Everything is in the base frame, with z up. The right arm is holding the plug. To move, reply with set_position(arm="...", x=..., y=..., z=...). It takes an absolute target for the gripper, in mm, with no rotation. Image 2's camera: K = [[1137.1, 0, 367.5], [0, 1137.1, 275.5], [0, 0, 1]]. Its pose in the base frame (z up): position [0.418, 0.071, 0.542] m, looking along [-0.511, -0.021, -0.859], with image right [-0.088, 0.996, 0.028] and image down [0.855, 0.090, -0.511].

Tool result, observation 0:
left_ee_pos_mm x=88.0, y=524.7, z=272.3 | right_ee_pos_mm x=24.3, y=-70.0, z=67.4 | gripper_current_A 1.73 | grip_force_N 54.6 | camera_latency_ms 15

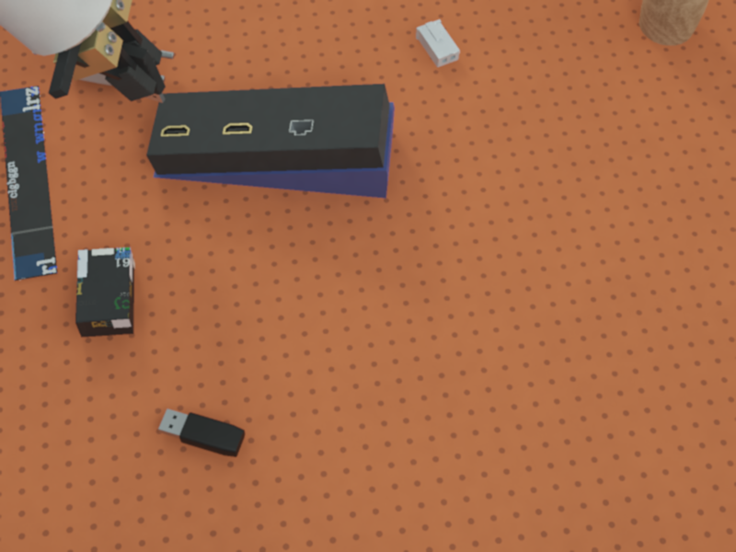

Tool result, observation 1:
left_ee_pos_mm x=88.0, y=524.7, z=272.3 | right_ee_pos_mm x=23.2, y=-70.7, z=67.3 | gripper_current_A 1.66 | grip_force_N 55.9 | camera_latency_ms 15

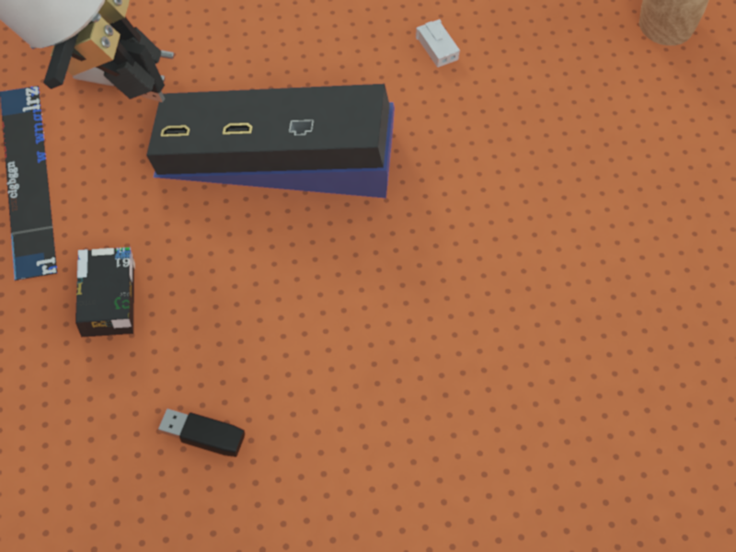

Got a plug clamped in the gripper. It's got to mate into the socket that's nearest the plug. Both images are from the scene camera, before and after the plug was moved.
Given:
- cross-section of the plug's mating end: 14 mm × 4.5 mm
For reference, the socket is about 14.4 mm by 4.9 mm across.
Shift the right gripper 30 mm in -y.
set_position(arm="right", x=23.2, y=-100.7, z=67.3)
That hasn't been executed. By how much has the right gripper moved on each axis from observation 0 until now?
x=-1.1, y=-0.7, z=-0.1
